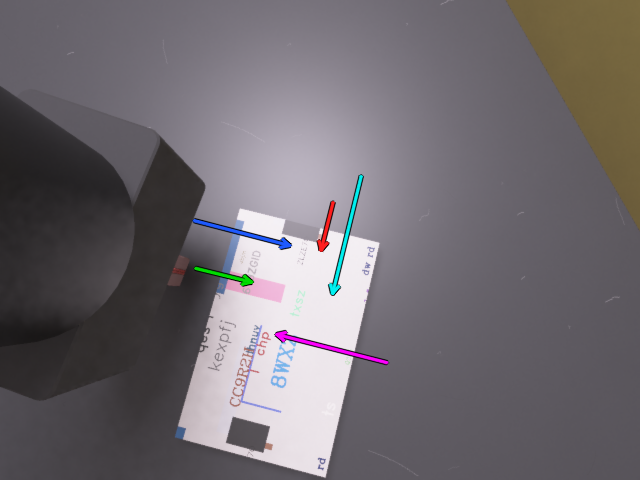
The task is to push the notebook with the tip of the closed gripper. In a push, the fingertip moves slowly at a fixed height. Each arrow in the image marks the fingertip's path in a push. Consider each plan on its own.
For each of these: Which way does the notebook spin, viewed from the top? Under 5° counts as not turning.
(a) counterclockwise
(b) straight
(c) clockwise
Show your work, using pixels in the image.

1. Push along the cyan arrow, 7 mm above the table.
Center of mass: (281, 335)
Path: (361, 176) to (332, 293)
Looking along the push, its line passes 26 mm left of the center of mass.
Pushing on the left turns it clockwise.
Answer: c

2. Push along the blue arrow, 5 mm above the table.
Center of mass: (281, 335)
Path: (194, 220) to (289, 245)
Looking along the push, its line passes 60 mm left of the center of mass.
Pushing on the left turns it clockwise.
Answer: c
